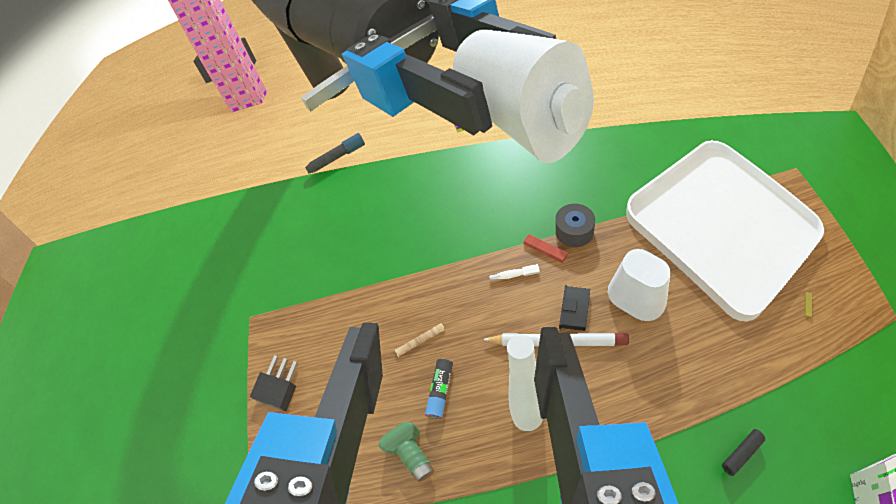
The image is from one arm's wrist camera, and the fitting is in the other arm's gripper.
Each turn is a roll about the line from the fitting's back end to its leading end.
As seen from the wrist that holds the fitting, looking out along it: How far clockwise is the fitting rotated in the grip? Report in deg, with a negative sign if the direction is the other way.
11
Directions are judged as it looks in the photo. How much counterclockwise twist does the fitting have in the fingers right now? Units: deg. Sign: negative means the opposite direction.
11
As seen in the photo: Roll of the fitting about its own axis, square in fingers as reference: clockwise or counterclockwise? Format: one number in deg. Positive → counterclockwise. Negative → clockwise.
11
